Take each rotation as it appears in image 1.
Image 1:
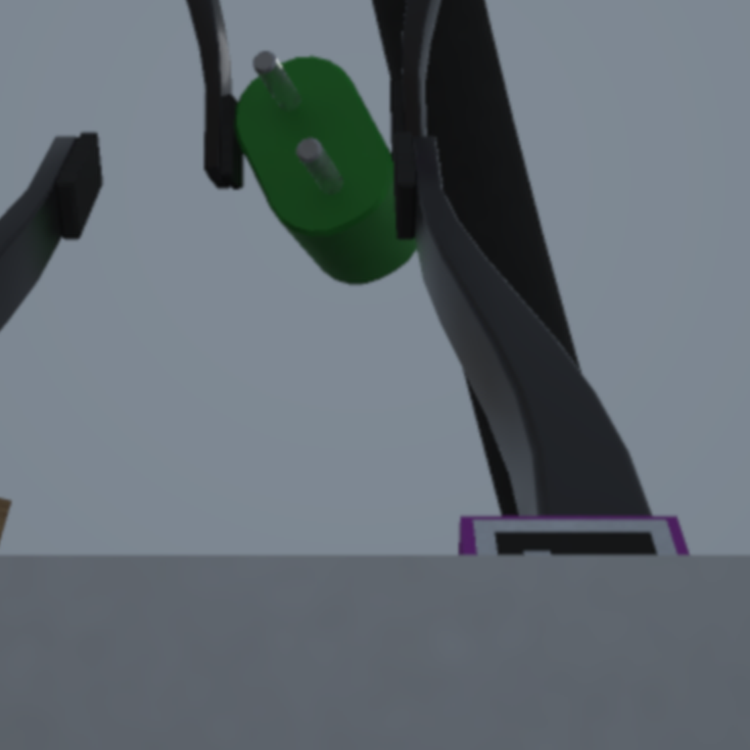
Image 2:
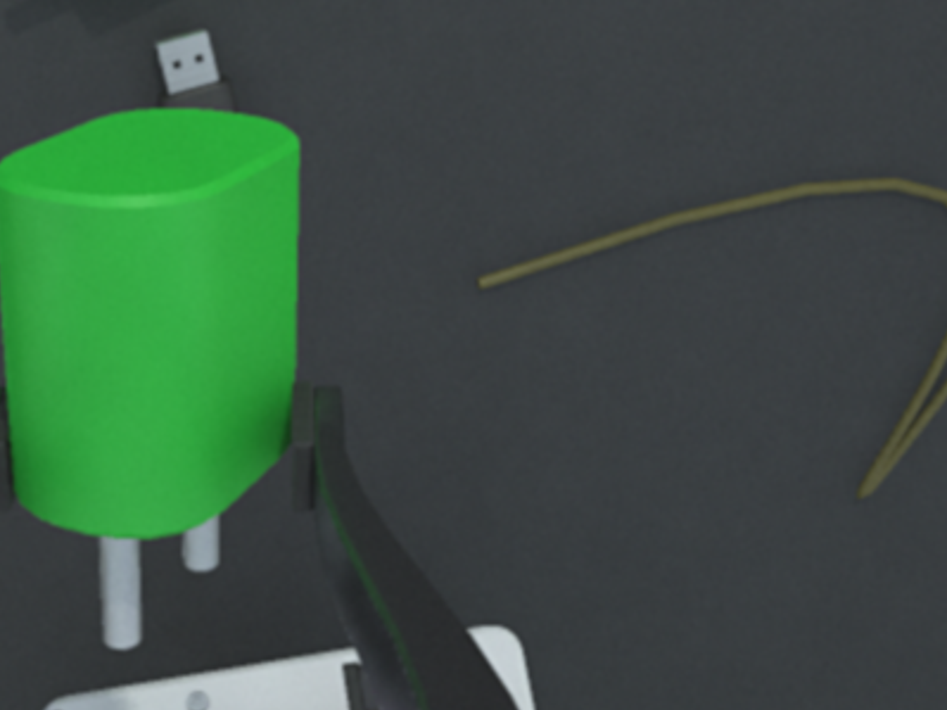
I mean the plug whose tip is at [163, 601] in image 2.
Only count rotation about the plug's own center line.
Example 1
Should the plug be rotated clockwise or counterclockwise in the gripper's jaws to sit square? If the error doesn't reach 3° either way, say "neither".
clockwise
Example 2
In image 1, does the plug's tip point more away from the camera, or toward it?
toward
